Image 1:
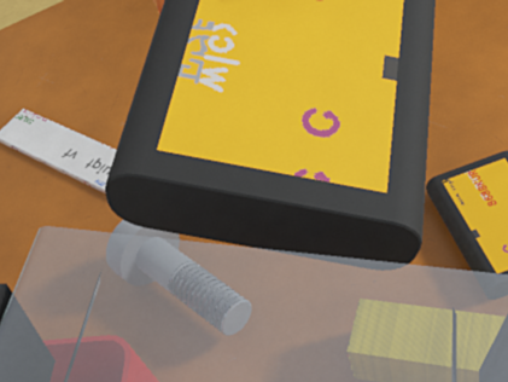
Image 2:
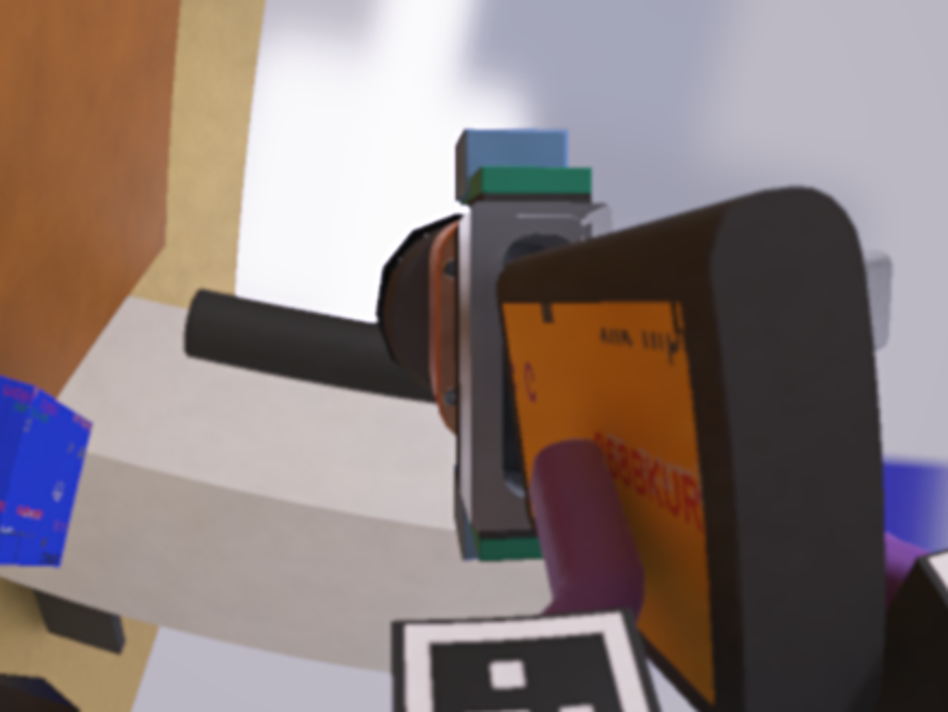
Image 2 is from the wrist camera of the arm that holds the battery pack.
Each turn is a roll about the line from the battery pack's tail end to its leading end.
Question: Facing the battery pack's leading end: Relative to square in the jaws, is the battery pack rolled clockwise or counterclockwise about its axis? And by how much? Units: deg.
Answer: Clockwise, 8.1 degrees

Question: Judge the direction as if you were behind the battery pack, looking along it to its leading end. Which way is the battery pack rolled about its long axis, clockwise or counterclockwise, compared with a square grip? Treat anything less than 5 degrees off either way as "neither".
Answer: Counterclockwise

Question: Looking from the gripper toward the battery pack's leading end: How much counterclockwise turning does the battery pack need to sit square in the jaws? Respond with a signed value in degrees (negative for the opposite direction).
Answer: -8.1

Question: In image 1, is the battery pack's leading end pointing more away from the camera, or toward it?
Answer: Toward

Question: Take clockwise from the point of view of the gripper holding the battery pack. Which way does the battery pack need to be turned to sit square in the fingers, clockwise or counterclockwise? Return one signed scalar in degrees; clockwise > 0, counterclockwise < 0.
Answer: +8.1
